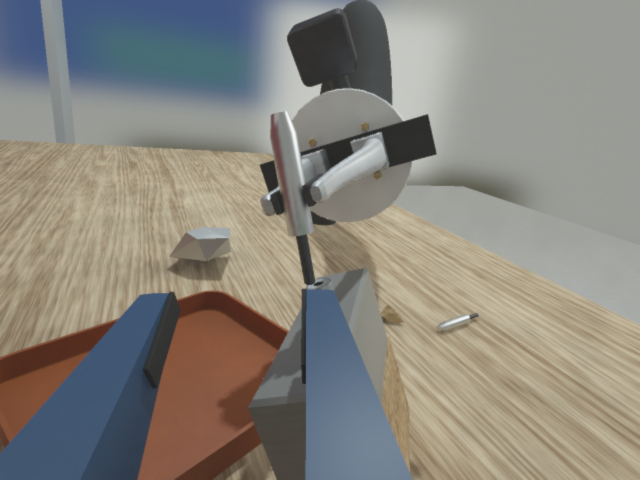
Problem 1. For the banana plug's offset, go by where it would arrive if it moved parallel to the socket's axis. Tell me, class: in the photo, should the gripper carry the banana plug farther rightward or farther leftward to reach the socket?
It should carry it farther rightward.
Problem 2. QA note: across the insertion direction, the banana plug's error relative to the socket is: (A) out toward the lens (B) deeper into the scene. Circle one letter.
A
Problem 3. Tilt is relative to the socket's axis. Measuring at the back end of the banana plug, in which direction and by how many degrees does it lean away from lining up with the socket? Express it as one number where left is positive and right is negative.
-7°
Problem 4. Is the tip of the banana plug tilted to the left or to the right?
The tip is tilted to the left.
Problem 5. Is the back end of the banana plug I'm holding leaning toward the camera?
No.
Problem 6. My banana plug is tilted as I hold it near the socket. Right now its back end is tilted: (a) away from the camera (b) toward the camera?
a
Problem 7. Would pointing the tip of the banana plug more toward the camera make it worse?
Yes
